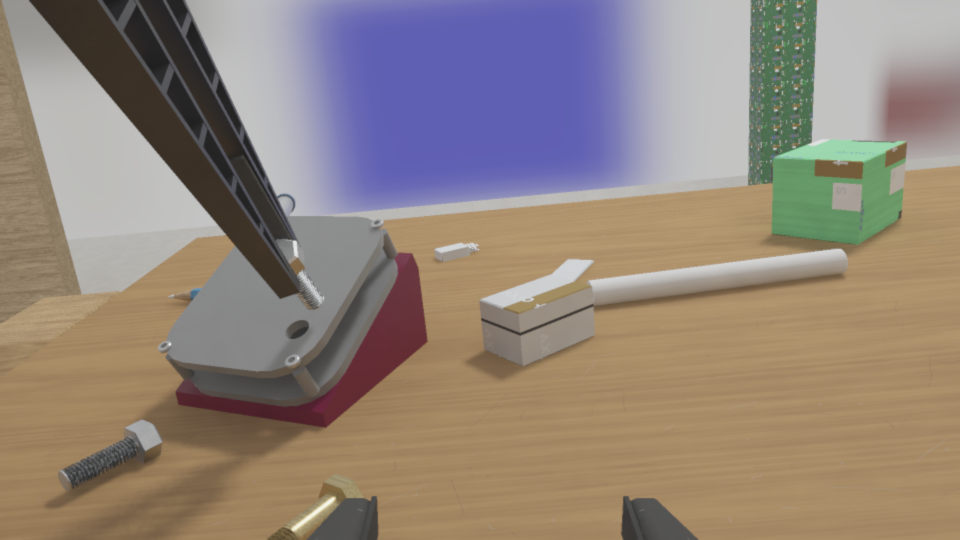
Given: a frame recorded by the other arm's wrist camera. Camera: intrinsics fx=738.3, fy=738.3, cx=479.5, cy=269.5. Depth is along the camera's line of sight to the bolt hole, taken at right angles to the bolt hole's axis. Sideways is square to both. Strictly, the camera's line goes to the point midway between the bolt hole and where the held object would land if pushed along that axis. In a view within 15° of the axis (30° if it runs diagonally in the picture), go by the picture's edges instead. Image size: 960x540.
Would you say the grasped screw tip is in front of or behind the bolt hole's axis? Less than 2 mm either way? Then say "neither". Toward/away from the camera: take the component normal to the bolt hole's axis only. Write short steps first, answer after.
Tip at [314, 301], bolt hole at [297, 329]
Gap along the axis ≈ 6.3 mm
Pushed straight in, it lands at [321, 313]
Its miss has a component of 1.6 px away from the viewer
Scale that way ≈ 1.65 px/mm
Offset = 1.6 / 1.65 = 1.0 mm
Answer: neither
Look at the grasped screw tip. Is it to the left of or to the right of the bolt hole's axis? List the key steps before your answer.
Tip at [314, 301], bolt hole at [297, 329]
Gap along the axis ≈ 6.3 mm
Pushed straight in, it lands at [321, 313]
Its miss has a component of 29.2 px to the right
Scale that way ≈ 2.73 px/mm
Offset = 29.2 / 2.73 = 10.7 mm
Answer: right
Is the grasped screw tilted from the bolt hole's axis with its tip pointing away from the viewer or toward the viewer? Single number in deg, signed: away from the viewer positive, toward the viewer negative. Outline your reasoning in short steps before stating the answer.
Tip at [314, 301]
10 mm back along its center line: [303, 287]
If it were straight, that would be at [303, 282]
The difference has a component of 3.7 px toward the viewer
At about 1.62 px/mm, that's 3.7 / 1.62 = 2.3 mm
Its back end leans asin(2.3 / 10) = 13° that way, so its tip points away from the viewer
Answer: 13
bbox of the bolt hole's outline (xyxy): [285, 319, 309, 339]
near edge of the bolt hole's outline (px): [301, 336]
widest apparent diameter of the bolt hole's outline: 26 px
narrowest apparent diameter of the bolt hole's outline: 16 px
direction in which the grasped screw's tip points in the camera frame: [0.20, 0.55, 0.81]
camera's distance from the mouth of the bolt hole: 28.5 cm
